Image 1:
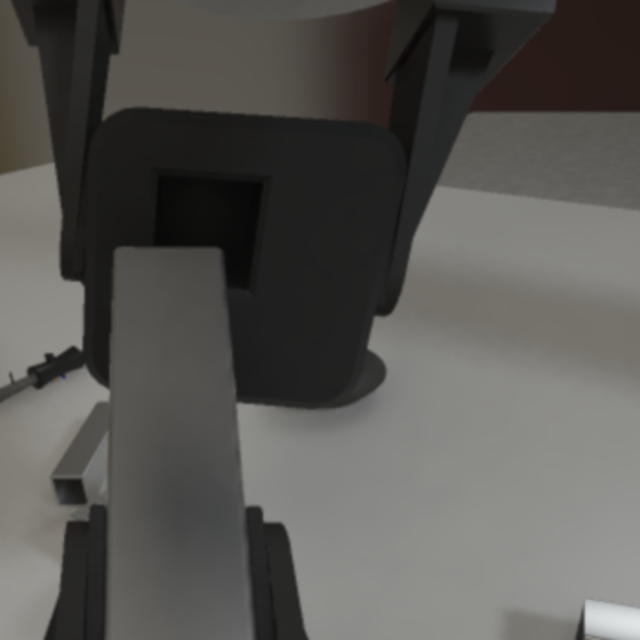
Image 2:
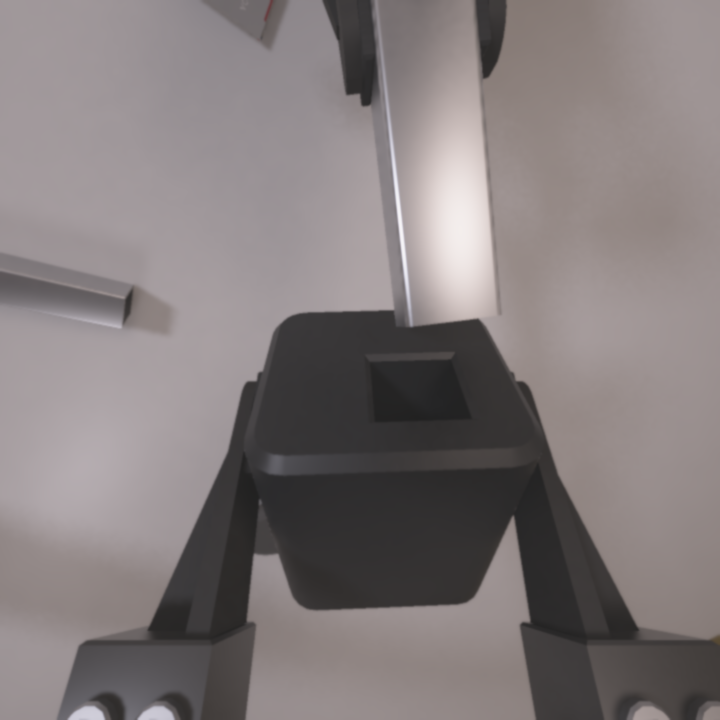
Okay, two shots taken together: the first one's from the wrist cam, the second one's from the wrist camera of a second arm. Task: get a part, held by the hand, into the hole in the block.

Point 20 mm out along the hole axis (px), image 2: [428, 274]
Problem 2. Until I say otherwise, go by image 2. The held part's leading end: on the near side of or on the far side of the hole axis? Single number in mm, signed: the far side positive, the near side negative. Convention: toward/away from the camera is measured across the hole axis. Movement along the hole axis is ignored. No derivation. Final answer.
7.7
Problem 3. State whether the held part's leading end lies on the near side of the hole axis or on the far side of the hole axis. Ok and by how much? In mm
Far side, 7.7 mm
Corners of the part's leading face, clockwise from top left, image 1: [113, 247], [224, 248], [212, 326], [114, 325]
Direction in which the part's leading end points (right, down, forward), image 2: [0.12, 0.99, 0.12]
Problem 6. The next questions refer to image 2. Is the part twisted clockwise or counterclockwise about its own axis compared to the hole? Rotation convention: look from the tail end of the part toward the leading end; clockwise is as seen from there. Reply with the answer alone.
Counterclockwise
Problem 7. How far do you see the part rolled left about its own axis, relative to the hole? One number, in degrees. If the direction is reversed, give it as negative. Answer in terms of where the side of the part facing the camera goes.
-2
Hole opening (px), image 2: [416, 383]
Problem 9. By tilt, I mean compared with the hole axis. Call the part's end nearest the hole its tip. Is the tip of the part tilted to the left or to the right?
The tip is tilted to the right.
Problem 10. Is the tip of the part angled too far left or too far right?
Too far right
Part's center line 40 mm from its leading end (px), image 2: [418, 71]
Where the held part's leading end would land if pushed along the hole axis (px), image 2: [437, 358]
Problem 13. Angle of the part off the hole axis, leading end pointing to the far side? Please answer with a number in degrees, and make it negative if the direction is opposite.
-30
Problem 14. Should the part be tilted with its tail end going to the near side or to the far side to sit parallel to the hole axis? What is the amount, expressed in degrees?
Near side, 30°
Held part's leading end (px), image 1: [166, 289]
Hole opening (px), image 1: [204, 235]
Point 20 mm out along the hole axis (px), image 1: [206, 257]
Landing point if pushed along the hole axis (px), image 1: [168, 278]
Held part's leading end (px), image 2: [443, 321]
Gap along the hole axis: 8.2 mm
